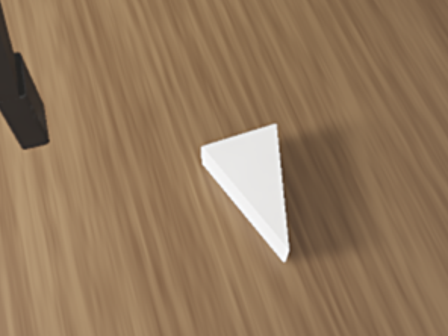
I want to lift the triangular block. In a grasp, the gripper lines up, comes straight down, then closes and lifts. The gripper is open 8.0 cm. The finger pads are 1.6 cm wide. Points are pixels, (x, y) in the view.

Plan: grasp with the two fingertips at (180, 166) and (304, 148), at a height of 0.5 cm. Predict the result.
It's held firmly, and lifts cleanly.
